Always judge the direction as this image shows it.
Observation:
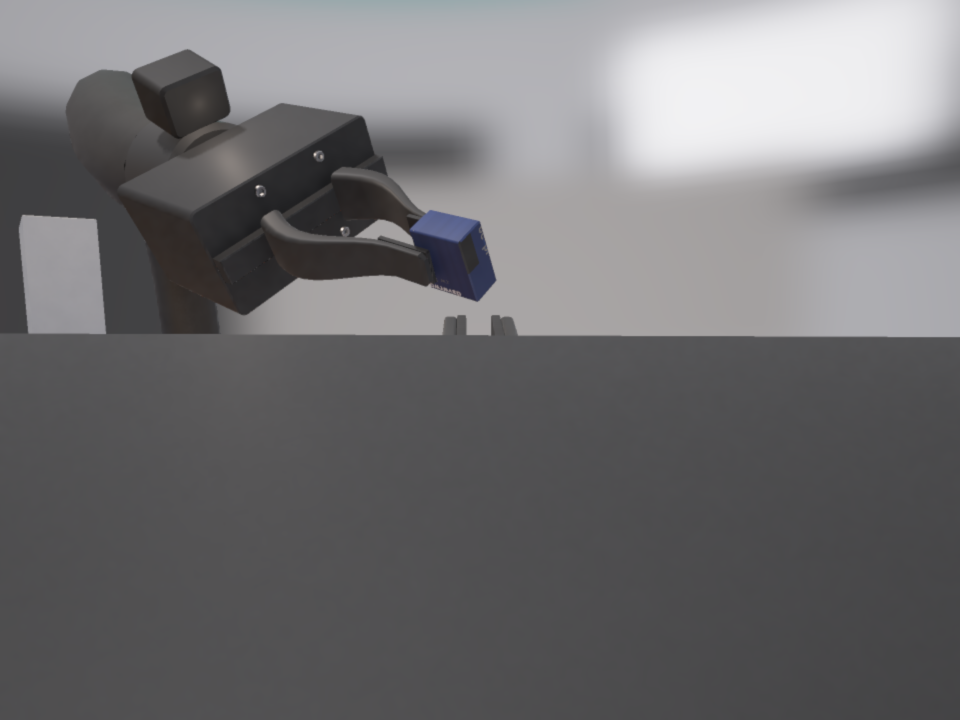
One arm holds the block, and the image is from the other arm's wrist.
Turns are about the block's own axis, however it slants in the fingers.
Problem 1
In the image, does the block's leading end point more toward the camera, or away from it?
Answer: Toward
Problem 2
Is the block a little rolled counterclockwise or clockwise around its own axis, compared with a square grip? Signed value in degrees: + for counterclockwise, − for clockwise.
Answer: 7
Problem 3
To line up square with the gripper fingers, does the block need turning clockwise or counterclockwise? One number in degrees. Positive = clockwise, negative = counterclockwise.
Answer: 7
